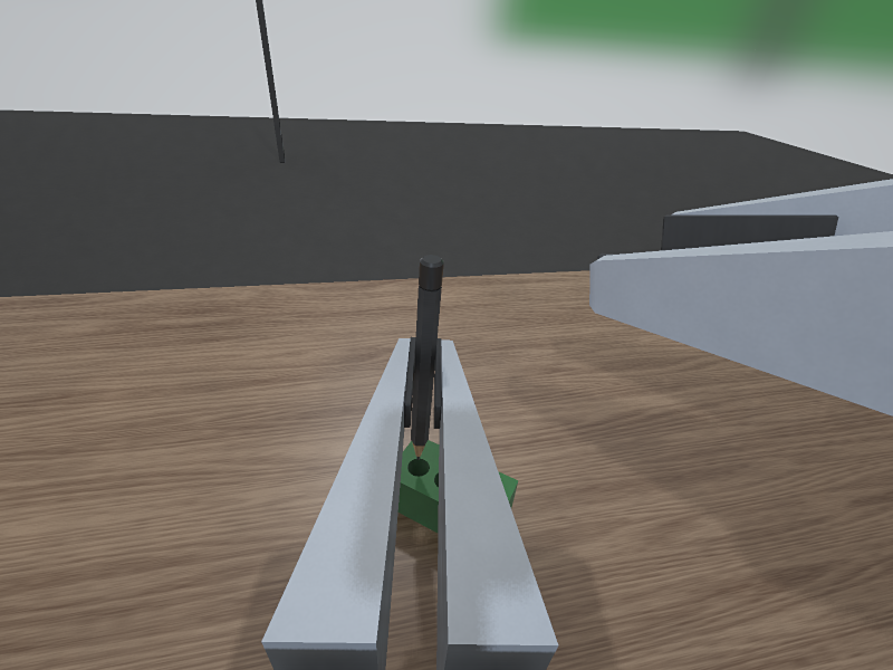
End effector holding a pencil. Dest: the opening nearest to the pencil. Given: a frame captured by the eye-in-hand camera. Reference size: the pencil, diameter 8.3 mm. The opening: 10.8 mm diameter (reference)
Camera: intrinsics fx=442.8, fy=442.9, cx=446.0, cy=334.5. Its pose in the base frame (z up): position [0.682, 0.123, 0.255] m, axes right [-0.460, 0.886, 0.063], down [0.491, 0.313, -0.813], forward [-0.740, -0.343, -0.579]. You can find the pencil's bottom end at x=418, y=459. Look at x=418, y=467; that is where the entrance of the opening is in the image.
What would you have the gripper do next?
It's lined up and straight, so slide it straight in.

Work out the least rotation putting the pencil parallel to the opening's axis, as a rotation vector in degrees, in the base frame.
[1, 0, 0]

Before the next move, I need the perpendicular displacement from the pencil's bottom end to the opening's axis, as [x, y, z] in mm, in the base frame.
[-0.2, 0.4, 0.0]

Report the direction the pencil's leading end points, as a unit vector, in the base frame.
[-0.01, -0.03, -1.00]

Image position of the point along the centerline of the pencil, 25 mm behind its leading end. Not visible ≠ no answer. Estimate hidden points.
x=420, y=424

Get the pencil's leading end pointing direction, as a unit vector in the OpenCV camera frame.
[-0.08, 0.80, 0.59]

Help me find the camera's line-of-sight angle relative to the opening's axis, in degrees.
37.8

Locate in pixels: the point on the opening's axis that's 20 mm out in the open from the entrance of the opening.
x=419, y=439

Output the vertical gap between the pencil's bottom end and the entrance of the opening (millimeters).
5.9

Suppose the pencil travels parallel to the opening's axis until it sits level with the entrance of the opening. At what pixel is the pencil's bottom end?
x=417, y=467

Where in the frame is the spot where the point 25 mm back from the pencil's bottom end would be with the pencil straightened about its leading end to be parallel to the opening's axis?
x=419, y=423
